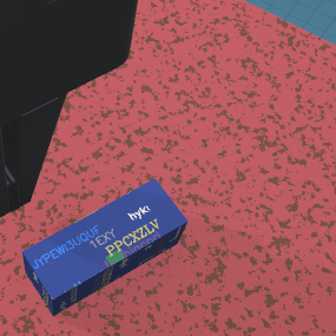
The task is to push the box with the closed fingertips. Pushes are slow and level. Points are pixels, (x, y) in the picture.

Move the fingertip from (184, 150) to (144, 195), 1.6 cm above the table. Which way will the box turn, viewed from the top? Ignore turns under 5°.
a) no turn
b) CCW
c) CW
a
